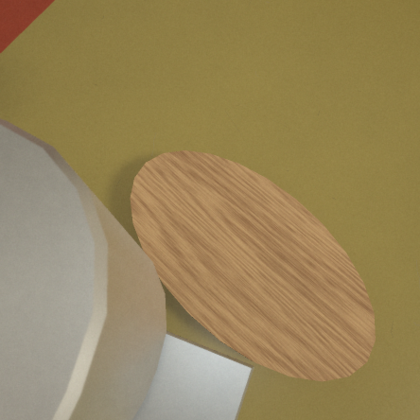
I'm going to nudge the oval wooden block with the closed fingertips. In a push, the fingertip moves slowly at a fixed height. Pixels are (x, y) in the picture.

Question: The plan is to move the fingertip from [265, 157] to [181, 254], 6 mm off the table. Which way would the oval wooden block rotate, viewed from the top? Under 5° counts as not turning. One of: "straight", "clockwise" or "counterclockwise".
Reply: counterclockwise
